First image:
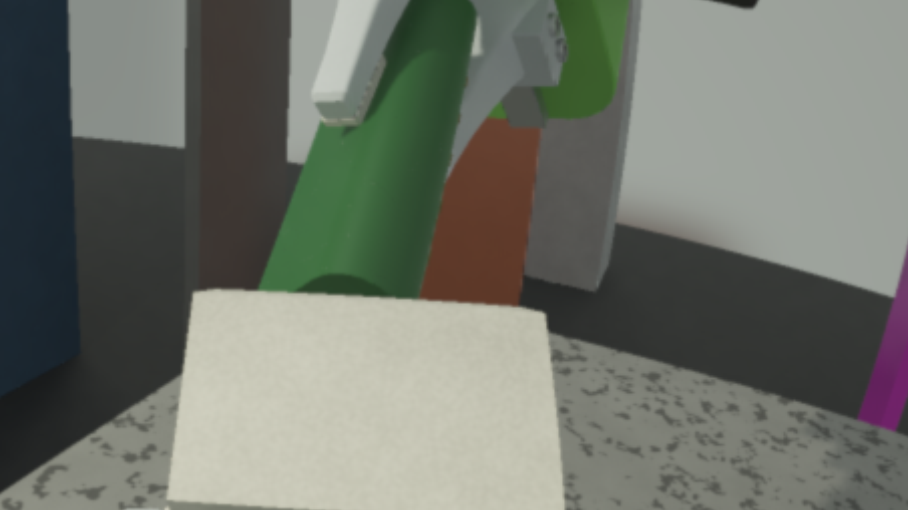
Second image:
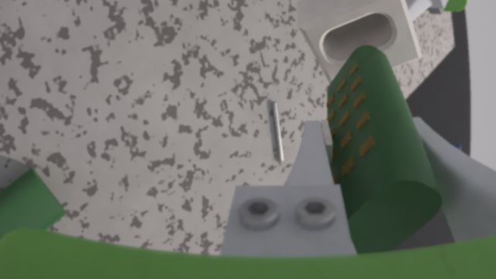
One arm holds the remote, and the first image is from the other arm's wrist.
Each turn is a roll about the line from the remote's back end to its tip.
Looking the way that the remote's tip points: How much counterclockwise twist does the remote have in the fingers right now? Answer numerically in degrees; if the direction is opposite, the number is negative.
-31
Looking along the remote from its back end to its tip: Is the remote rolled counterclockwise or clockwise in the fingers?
Clockwise
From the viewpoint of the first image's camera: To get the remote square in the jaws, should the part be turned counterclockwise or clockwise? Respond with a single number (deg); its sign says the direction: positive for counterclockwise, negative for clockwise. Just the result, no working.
-31
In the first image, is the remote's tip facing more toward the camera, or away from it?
Toward
